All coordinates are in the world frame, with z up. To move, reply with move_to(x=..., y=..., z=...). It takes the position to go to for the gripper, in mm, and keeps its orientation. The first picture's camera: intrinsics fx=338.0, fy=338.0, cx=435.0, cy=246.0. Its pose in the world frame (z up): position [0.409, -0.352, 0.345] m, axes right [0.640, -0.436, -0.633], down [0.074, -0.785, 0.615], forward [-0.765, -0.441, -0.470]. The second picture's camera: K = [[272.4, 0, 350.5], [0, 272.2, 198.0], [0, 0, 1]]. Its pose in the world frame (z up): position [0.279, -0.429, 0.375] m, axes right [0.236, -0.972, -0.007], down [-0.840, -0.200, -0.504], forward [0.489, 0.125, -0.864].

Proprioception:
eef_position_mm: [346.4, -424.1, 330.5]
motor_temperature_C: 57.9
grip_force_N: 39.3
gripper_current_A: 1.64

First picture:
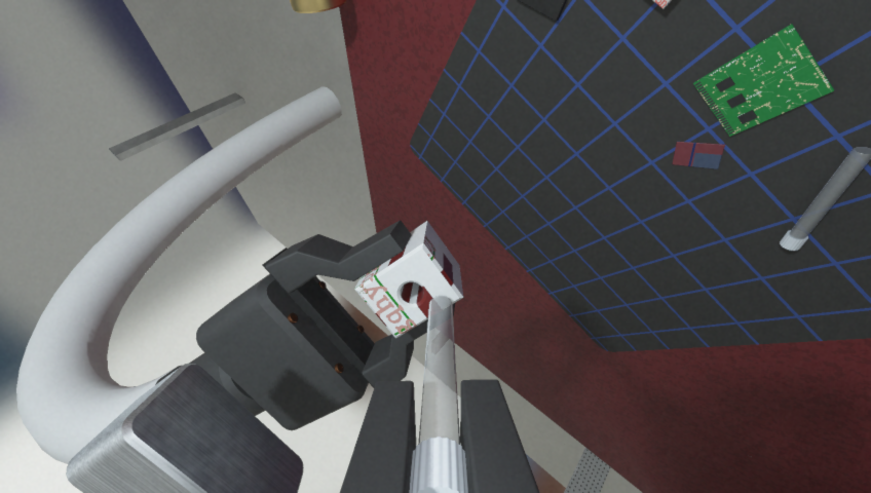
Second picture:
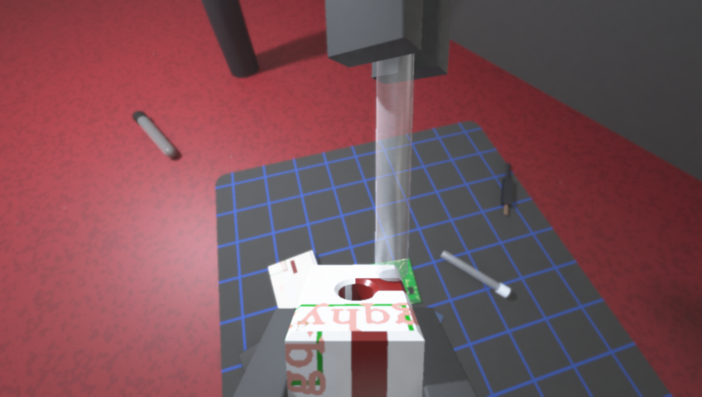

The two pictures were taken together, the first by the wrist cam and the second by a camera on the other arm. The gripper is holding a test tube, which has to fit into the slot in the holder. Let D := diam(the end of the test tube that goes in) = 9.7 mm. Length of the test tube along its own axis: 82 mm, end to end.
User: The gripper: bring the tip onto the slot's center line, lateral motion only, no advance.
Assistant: move_to(x=339.1, y=-414.8, z=336.1)
